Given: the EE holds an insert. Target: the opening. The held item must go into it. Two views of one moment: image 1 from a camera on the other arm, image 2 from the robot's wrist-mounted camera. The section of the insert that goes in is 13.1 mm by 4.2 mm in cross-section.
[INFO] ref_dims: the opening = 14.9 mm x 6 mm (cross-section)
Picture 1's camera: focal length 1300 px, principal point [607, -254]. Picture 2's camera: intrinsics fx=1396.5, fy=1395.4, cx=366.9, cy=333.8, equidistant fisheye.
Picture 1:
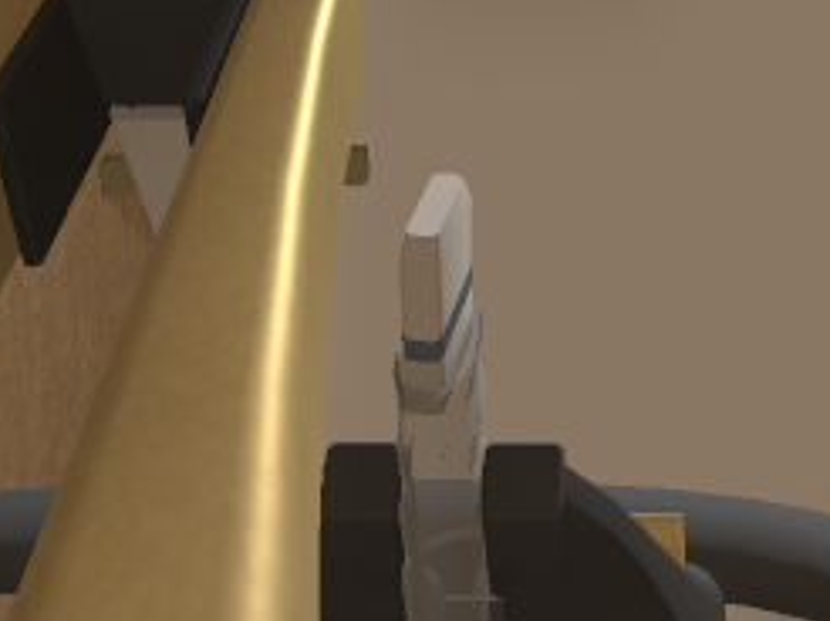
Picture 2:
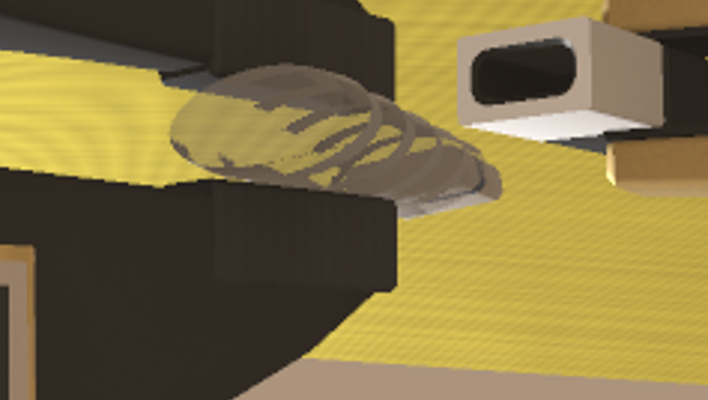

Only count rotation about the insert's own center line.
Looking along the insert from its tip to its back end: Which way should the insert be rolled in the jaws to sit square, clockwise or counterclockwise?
counterclockwise
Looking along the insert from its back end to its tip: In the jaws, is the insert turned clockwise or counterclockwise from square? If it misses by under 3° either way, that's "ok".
counterclockwise
